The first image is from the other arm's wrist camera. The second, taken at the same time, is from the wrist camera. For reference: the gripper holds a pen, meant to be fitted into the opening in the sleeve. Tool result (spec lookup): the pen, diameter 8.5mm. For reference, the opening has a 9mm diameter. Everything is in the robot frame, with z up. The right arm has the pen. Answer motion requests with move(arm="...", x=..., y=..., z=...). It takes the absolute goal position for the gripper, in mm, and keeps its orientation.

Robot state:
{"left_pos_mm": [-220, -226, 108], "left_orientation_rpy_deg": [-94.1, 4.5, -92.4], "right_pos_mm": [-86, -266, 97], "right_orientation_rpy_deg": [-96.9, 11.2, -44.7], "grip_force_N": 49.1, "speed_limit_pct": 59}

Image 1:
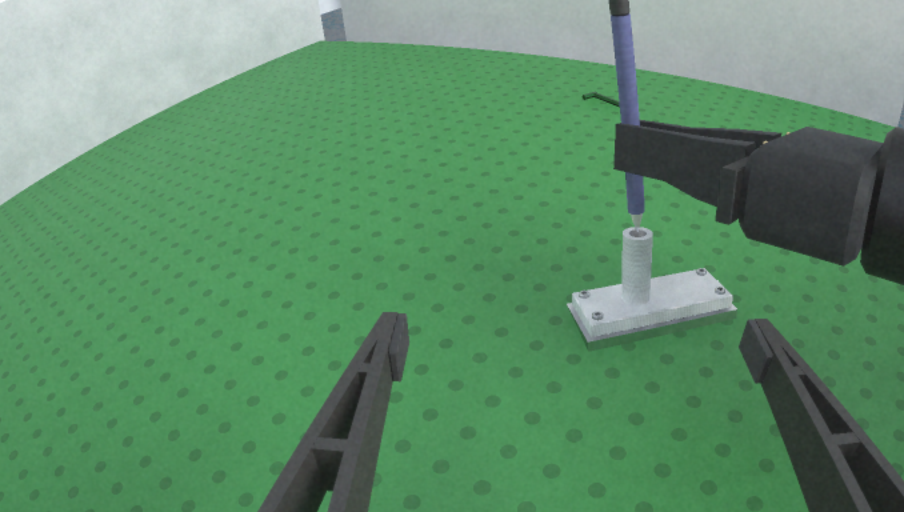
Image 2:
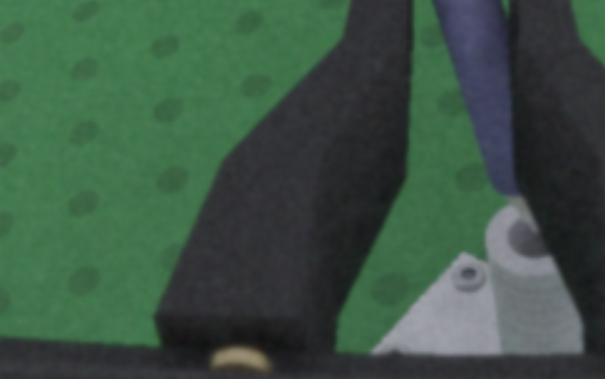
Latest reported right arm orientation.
[-96.9, 11.2, -44.7]
